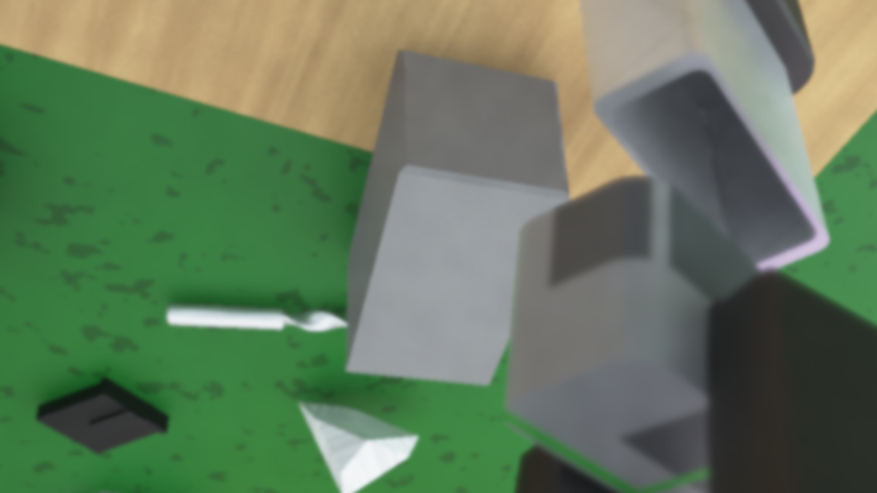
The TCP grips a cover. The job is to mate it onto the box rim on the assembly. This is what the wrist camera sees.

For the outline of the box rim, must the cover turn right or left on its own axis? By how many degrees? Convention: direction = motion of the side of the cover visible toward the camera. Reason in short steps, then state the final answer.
Across its leading end, its midline runs from (627, 328) to (767, 272)
Matched to the box rim, that would run from (621, 323) to (772, 278)
So it's rolled about 8° left
=> right, 8 deg
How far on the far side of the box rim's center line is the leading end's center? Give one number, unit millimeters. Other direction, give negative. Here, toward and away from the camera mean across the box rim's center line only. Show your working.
Leading end at (694, 301), box rim at (721, 180)
Gap along the axis ≈ 11.7 mm
Pushed straight on, it lands at (677, 203)
Its miss has a component of 13.8 px away from the camera
Scale that way ≈ 7.15 px/mm
Offset = 13.8 / 7.15 = 1.9 mm
=> 1.9
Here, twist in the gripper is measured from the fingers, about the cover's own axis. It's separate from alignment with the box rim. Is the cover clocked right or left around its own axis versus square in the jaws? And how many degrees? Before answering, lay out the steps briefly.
Across its leading end, its midline runs from (627, 328) to (767, 272)
Square in the fingers, that would run from (643, 337) to (750, 261)
So it's rolled about 16° right
=> right, 16 deg
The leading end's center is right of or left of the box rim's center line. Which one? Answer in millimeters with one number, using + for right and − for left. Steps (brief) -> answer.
Leading end at (694, 301), box rim at (721, 180)
Gap along the axis ≈ 11.7 mm
Pushed straight on, it lands at (677, 203)
Its miss has a component of 47.4 px left
Scale that way ≈ 10.62 px/mm
Offset = 47.4 / 10.62 = 4.5 mm
=> -4.5
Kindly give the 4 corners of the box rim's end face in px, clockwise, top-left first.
(585, 103), (701, 45), (833, 244), (736, 284)
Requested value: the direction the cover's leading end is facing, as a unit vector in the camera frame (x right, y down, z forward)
[0.00, -0.87, 0.49]
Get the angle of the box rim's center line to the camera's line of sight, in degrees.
48 deg
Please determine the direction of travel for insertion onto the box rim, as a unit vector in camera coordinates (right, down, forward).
[-0.13, -0.85, 0.51]
